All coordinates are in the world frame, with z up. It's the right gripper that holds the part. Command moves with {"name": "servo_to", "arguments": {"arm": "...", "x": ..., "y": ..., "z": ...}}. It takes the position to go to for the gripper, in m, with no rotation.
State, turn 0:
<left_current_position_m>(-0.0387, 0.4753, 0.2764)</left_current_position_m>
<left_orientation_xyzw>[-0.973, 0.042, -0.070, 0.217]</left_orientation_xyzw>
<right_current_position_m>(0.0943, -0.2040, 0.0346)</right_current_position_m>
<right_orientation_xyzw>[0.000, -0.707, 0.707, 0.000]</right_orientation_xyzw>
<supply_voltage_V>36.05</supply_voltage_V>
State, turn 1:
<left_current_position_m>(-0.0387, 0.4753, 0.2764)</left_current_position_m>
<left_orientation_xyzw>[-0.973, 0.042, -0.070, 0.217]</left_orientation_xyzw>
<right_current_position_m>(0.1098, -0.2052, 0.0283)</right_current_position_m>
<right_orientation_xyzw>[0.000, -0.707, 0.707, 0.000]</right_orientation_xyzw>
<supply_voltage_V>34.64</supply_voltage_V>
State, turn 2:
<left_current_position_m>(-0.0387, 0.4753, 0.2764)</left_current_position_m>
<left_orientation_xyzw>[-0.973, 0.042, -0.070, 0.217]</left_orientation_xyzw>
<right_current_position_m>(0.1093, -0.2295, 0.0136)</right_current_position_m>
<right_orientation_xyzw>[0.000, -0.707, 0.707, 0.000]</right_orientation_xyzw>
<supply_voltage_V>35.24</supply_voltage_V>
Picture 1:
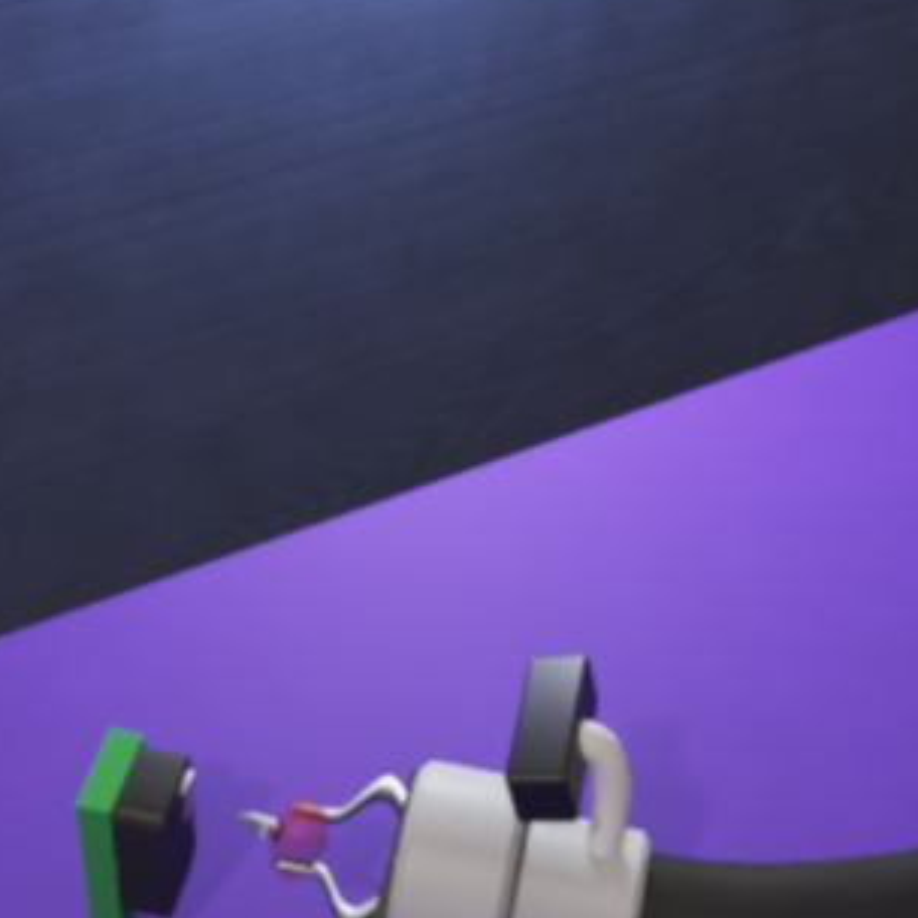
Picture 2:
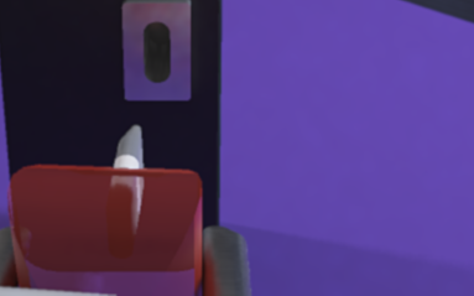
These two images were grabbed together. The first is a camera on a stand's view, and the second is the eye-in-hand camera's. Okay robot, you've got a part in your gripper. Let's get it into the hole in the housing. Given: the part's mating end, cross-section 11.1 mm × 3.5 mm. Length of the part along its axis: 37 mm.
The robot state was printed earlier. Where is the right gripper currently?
(0.1093, -0.2295, 0.0136)

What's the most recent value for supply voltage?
35.24 V
